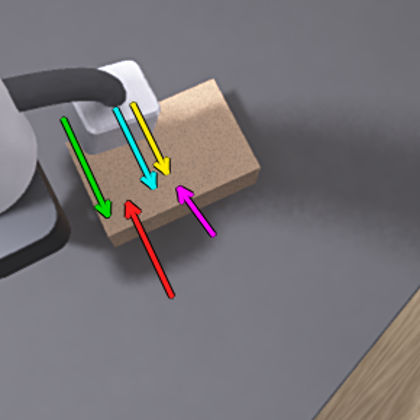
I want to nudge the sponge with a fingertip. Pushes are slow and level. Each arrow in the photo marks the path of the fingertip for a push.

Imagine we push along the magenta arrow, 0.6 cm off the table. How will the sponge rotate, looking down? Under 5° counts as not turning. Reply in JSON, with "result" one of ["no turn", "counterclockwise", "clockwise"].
{"result": "no turn"}
